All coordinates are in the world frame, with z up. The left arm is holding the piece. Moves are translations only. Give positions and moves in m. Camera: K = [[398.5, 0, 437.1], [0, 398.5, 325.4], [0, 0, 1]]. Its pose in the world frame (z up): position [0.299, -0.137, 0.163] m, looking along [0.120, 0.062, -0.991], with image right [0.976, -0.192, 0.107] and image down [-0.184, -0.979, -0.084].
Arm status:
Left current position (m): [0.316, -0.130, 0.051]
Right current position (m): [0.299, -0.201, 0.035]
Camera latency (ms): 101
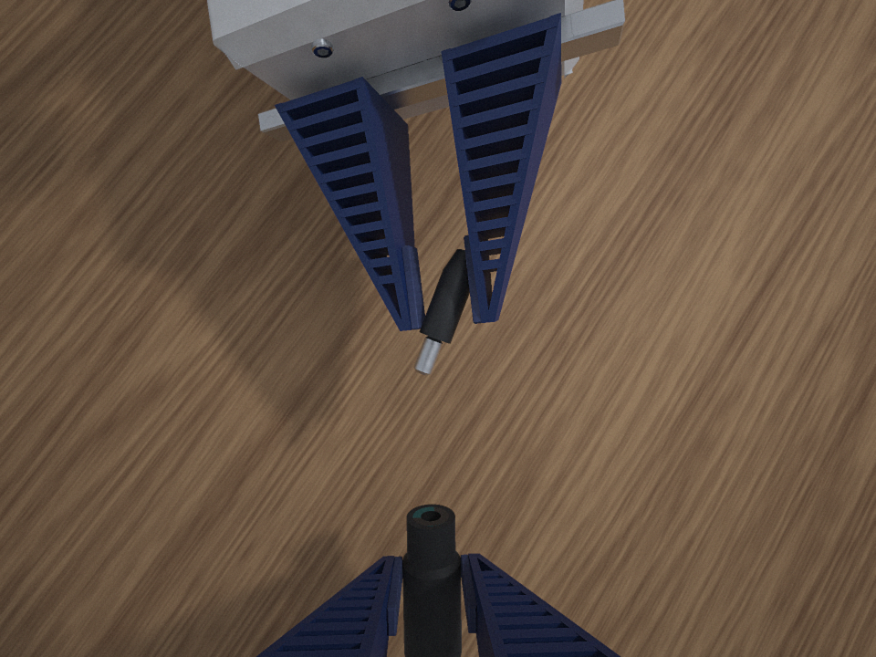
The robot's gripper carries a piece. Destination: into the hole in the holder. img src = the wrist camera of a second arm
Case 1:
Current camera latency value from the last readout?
101 ms
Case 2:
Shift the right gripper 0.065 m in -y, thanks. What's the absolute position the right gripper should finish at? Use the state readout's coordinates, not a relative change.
[0.299, -0.266, 0.035]
